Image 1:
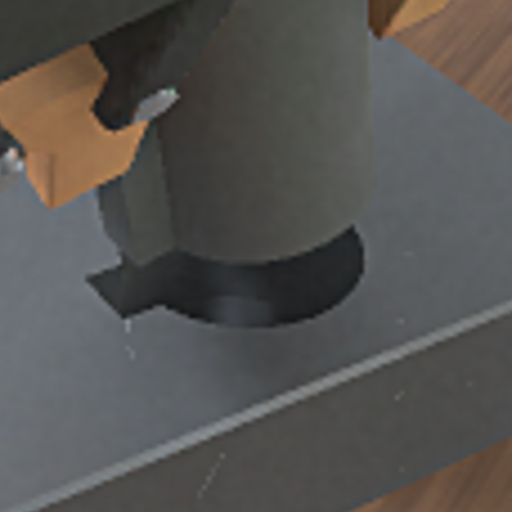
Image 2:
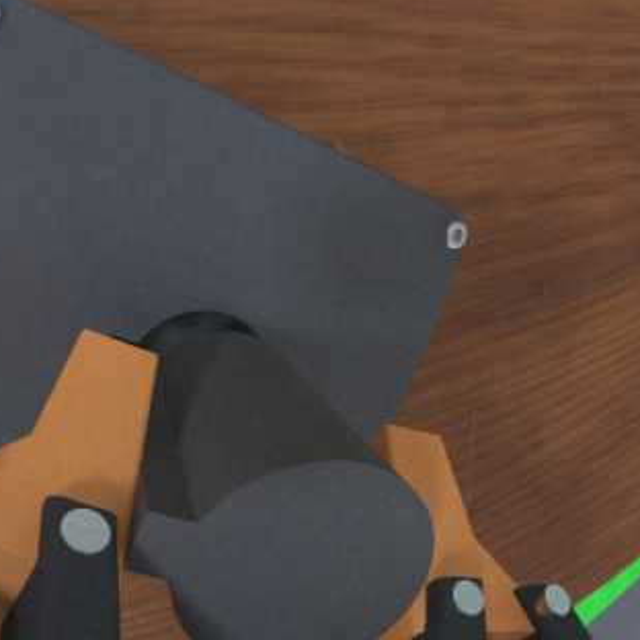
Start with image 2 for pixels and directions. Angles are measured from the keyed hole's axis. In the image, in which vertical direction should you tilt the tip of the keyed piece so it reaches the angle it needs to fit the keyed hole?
Up
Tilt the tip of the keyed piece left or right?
Left
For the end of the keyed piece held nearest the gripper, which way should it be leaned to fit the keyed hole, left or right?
right
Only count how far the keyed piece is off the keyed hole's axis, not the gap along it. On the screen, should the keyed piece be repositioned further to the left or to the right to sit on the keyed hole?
It should be repositioned further to the left.
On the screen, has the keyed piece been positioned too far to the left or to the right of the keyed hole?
It has been positioned too far to the right.
